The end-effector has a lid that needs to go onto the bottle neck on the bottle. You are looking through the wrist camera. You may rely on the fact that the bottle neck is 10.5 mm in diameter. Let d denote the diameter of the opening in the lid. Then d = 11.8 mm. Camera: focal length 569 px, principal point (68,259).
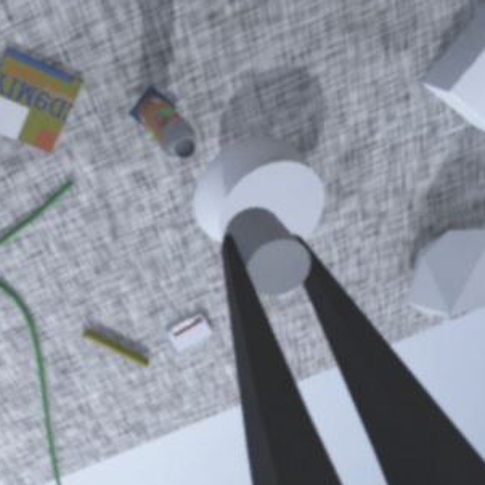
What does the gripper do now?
Swing the lid's back end 2.5 degrees toward the top of the picture, pivoting on its leading end. Shift the lid 2.4 mm to the left and 4.3 mm toward the top of the picture. Then slide it straight on.
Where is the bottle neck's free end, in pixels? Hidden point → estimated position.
(185,148)
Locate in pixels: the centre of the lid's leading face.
(252,232)
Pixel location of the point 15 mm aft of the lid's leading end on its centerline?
(269,255)
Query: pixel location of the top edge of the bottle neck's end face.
(186,135)
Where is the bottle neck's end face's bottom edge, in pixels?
(184,160)
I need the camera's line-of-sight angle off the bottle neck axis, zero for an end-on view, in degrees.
17.5
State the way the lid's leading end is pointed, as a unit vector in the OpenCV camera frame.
[-0.01, -0.45, 0.90]
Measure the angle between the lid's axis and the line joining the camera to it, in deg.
29.8
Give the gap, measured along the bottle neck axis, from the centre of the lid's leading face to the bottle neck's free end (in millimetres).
87.4
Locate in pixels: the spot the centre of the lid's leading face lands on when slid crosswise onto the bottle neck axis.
(245,218)
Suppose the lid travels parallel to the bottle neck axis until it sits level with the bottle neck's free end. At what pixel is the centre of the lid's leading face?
(189,158)
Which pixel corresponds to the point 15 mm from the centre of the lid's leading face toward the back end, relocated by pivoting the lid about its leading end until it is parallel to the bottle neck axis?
(269,253)
